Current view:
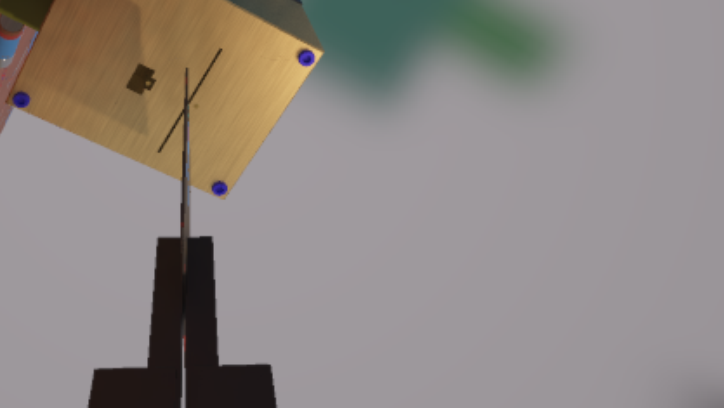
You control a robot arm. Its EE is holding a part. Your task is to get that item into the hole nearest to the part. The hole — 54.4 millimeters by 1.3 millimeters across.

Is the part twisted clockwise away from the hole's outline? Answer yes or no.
No
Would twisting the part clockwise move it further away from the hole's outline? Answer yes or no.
No
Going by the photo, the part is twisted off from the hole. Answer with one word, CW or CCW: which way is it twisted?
CCW
